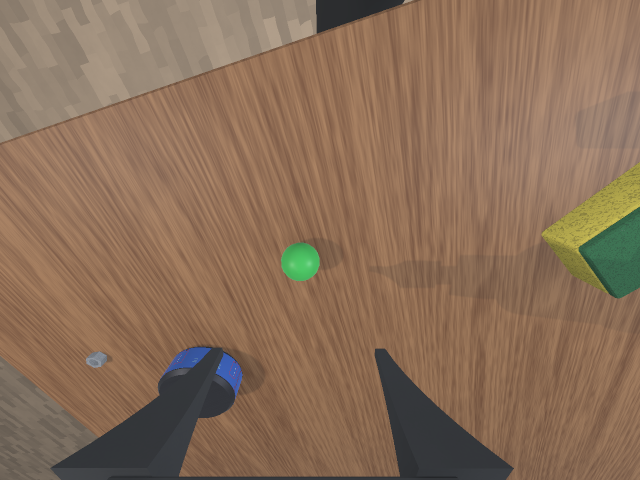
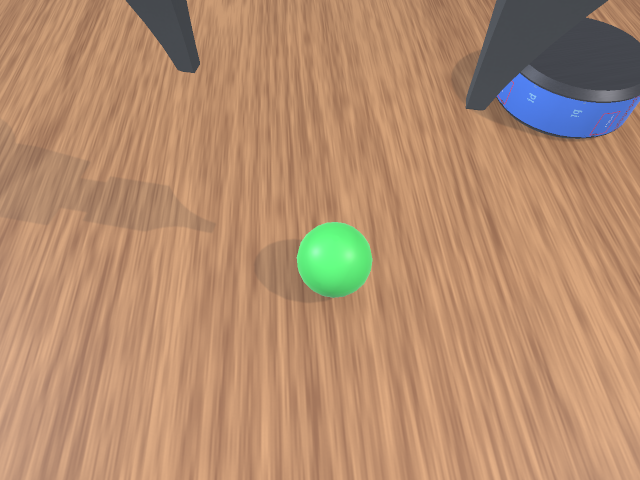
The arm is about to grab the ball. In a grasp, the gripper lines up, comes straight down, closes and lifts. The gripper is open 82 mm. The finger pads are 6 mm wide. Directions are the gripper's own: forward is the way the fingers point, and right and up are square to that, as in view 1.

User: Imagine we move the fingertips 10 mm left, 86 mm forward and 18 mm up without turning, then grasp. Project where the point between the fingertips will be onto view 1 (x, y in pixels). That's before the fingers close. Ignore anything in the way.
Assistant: [294, 250]

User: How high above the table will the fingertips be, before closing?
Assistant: 20 mm

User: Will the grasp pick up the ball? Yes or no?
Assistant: No

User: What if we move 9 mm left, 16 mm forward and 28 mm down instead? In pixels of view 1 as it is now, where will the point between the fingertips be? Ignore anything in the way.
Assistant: [288, 360]

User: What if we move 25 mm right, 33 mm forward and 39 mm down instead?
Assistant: [337, 350]
